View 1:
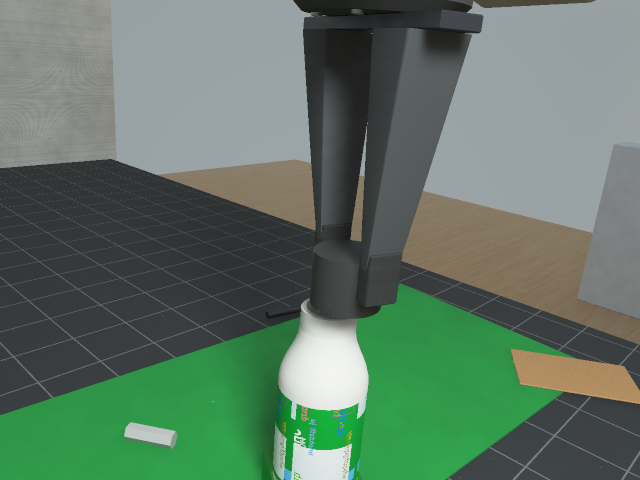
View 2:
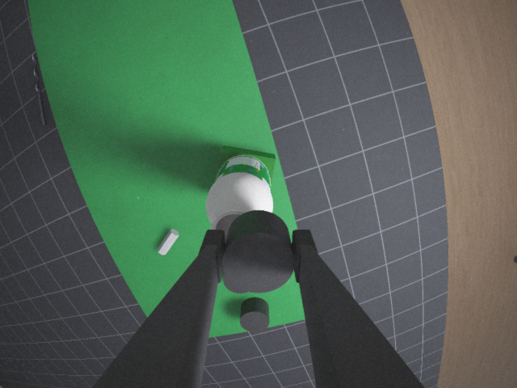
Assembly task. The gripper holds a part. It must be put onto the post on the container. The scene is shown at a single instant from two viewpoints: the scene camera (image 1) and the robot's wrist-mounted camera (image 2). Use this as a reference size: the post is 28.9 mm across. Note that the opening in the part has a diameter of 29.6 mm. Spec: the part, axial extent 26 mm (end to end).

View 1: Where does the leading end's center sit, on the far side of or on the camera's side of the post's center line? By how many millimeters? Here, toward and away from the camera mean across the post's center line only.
camera's side, 11.3 mm
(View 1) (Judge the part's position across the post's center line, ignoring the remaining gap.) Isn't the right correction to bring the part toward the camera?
No
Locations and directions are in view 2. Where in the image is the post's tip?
[235, 232]
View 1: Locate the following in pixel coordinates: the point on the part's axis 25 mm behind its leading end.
[349, 254]
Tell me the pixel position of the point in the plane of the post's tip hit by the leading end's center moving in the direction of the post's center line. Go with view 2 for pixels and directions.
[258, 231]
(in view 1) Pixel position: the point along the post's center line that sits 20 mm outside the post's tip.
[332, 269]
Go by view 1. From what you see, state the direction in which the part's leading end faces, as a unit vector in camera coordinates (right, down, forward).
[-0.07, 0.95, 0.31]
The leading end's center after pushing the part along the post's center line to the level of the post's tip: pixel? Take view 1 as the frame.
[343, 317]
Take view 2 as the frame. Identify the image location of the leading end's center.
[258, 238]
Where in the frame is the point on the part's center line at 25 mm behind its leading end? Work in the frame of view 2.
[258, 263]
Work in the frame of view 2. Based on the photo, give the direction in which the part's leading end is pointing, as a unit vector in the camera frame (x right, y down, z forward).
[0.00, -0.34, 0.94]
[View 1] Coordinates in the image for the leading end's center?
[345, 303]
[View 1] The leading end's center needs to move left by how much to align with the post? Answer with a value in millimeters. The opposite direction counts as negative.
+7.4
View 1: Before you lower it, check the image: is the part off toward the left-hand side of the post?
No
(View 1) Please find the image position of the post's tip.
[329, 306]
